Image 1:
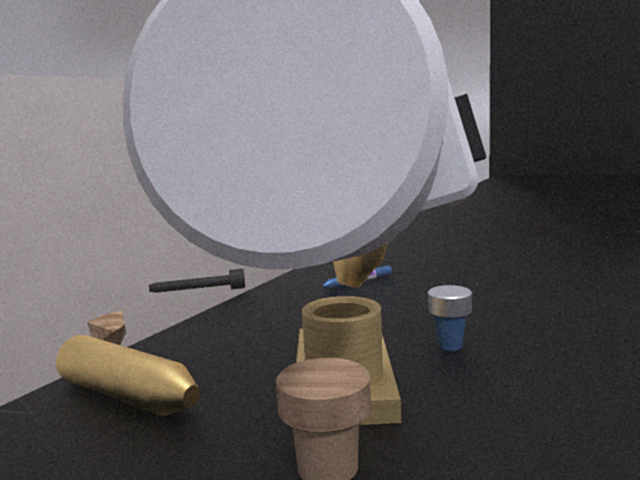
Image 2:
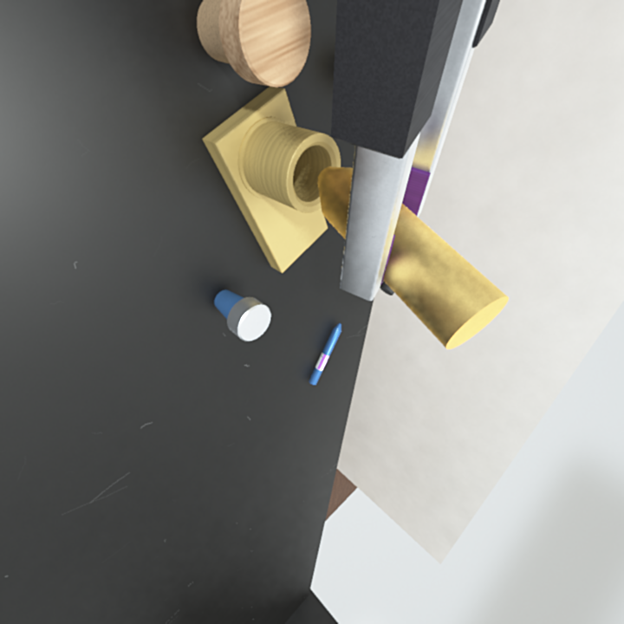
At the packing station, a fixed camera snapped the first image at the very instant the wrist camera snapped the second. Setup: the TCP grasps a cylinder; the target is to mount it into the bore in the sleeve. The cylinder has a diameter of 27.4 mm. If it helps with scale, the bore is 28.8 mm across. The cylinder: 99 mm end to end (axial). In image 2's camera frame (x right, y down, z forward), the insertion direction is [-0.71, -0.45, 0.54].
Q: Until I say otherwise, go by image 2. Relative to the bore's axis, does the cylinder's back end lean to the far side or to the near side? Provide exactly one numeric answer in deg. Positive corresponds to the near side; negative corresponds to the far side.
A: 5

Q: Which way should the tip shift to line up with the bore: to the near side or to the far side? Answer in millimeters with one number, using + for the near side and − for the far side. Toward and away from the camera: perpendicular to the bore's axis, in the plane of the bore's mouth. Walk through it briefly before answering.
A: Image 2: tip at (327, 177), bore at (315, 175)
Image 1: tip at (348, 284), bore at (341, 307)
Let g be the gap along the axis, d the offset away from image 2's camera, and s the offset downward in image 2
s ≈ -1.0 mm
In image 2 it looks 5.5 mm out along the axis: 0.75 g + 0.66 d = 5.5
In image 1 it looks 4.1 mm across the axis (right is positive): -0.69 d + 0.72 s = 4.1
Solving: g = 13.5 mm, d = -7.0 mm
So: -7.0

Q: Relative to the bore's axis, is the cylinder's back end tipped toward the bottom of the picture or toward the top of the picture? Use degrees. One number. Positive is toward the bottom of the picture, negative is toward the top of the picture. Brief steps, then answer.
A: Tip at (327, 177)
50 mm back along its center line: (391, 240)
If it were straight, that would be at (415, 207)
The difference has a component of 38.5 px toward the bottom of the picture
At about 2.51 px/mm, that's 38.5 / 2.51 = 15.3 mm
Its back end leans asin(15.3 / 50) = 18° that way, so its tip points toward the top of the picture
So: 18
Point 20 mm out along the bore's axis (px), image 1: (339, 269)
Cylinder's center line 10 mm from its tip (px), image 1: (353, 265)
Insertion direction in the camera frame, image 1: [0.05, 0.98, 0.20]
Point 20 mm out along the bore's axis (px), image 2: (344, 185)
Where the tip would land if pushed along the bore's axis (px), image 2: (307, 170)
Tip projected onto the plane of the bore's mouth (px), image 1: (349, 311)

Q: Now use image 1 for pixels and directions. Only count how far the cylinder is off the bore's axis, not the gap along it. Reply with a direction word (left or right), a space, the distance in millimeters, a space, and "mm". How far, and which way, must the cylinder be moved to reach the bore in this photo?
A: left 4.2 mm
